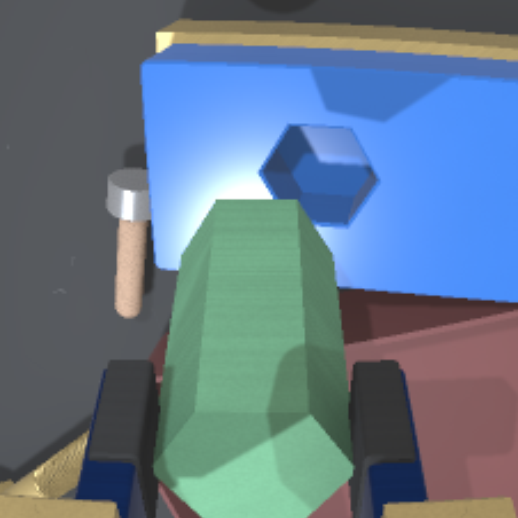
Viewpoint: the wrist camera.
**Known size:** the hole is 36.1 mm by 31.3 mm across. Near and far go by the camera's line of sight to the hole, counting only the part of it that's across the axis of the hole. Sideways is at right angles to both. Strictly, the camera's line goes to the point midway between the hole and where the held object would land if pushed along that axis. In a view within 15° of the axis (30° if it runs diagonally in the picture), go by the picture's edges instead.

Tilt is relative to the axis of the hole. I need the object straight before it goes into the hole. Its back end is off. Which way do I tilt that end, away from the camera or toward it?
Toward the camera.
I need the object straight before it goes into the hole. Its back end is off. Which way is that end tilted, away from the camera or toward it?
Away from the camera.
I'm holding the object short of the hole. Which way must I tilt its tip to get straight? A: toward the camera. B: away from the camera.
B
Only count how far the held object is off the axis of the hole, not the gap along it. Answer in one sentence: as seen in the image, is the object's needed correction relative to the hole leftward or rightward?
Its needed correction is rightward.
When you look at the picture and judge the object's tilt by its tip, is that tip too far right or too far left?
The tip is too far left.
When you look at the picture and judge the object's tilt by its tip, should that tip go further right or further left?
The tip should go further right.
